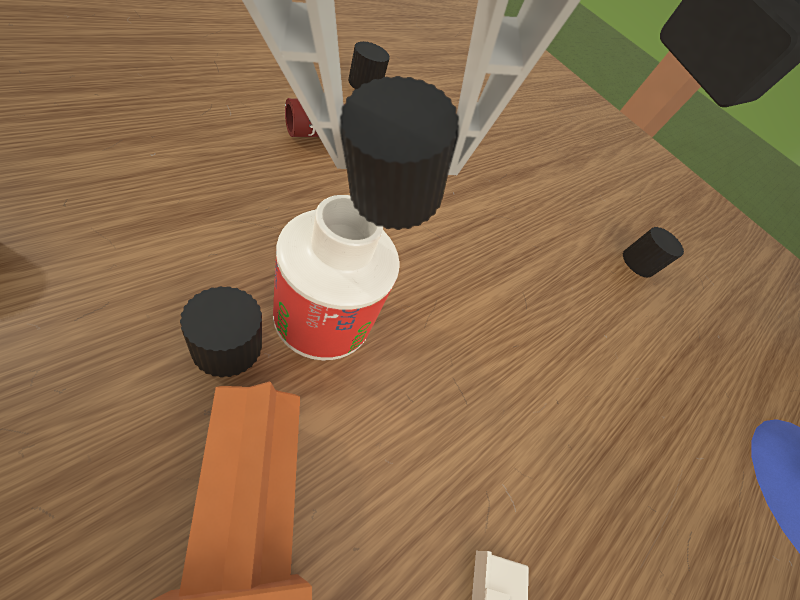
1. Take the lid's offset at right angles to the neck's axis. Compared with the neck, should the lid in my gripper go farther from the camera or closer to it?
It should go farther from the camera.

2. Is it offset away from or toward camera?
Toward

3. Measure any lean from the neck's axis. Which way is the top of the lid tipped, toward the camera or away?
toward

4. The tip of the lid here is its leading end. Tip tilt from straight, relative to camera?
13° away from the camera.

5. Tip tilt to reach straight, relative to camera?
13° toward the camera.

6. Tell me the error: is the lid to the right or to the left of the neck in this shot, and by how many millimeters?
To the right, 13 millimeters

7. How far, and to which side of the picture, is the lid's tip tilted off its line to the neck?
13° to the right

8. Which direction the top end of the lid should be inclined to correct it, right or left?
It should be inclined to the right.

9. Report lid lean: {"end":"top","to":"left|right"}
{"end":"top","to":"left"}
